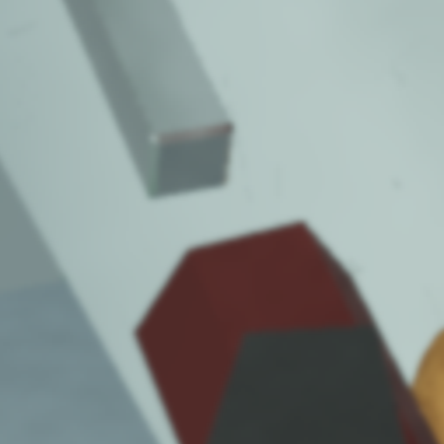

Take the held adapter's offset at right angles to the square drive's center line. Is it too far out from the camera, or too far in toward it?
Too far in toward the camera, 3.0 mm.

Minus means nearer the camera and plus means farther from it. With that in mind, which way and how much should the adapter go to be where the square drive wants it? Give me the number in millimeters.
+3.0 mm

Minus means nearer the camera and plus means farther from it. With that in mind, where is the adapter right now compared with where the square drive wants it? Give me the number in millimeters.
-3.0 mm

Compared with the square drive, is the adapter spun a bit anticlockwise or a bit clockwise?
anticlockwise

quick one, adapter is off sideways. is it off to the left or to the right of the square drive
to the left
